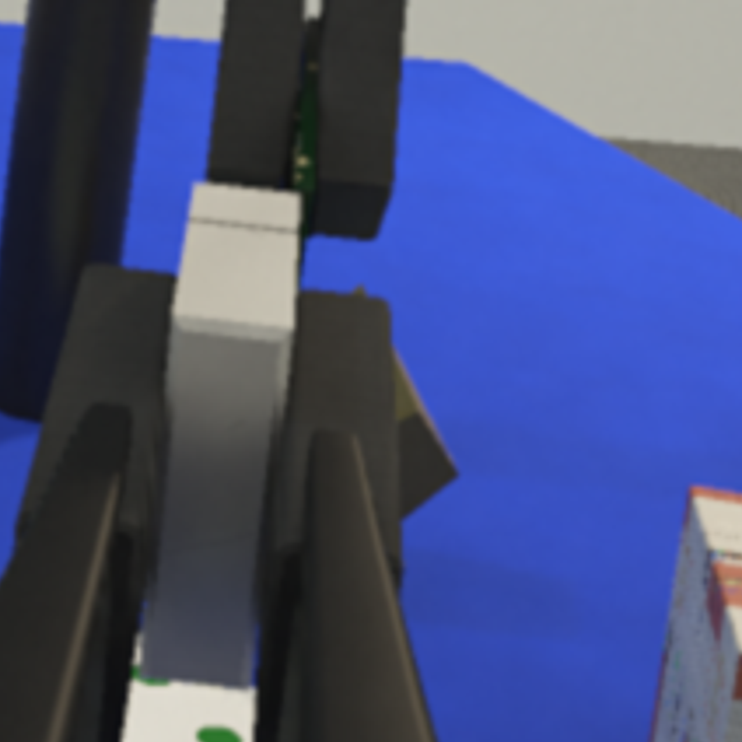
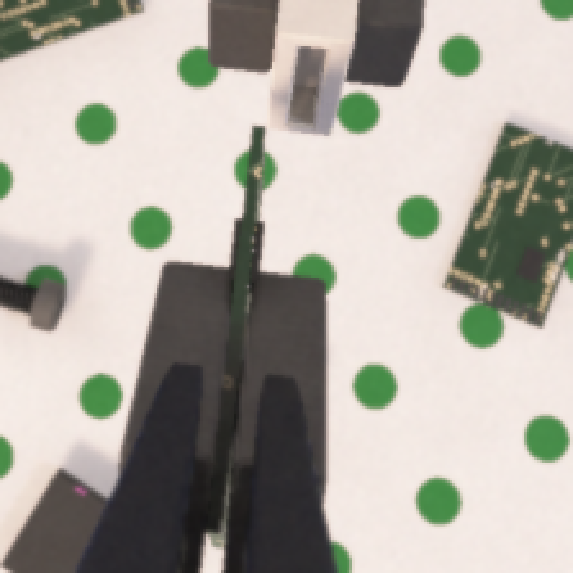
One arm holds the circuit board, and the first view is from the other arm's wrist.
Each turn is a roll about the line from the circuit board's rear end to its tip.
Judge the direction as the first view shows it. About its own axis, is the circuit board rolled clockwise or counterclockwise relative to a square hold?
Clockwise
